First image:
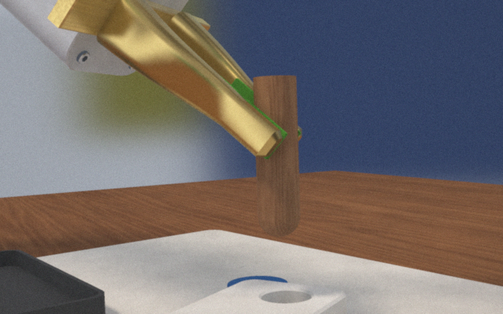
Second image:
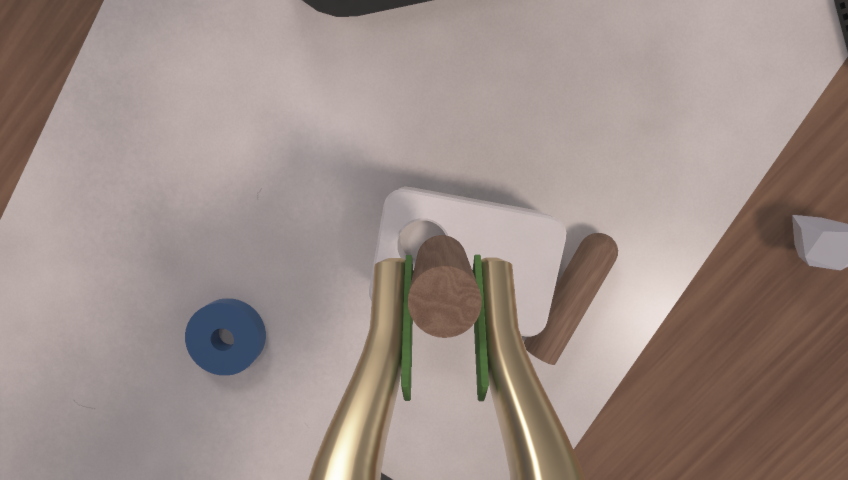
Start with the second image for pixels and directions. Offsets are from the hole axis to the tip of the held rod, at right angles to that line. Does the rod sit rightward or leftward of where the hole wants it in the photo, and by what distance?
Rightward, 6.3 mm
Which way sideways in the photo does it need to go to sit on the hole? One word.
left
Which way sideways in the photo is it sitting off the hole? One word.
right
